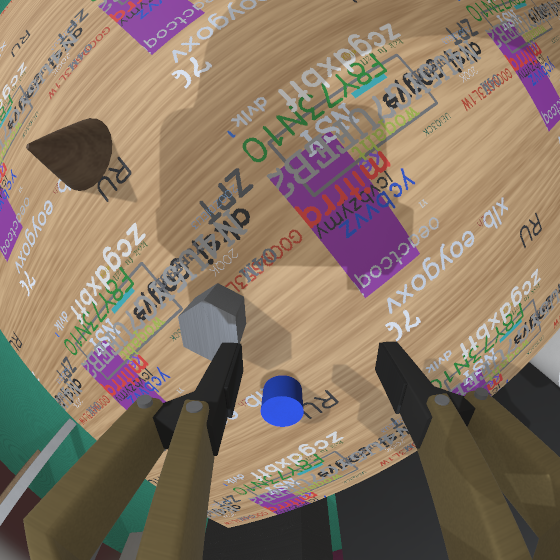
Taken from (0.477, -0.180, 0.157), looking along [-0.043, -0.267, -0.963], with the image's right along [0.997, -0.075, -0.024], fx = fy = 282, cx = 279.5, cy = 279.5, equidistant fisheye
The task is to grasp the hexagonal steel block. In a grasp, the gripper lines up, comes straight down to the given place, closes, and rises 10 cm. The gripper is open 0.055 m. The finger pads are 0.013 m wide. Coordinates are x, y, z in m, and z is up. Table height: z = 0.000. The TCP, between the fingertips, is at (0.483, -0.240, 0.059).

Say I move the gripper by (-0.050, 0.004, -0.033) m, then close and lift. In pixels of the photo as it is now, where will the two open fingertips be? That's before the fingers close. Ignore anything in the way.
(161, 319) and (262, 322)

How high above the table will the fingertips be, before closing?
0.026 m

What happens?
It's held firmly, and lifts cleanly.

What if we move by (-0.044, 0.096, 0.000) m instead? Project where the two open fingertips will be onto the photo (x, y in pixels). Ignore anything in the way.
(111, 132) and (247, 113)

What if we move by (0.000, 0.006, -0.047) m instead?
(253, 302) and (353, 302)

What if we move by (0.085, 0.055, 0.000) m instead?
(450, 209) and (538, 222)
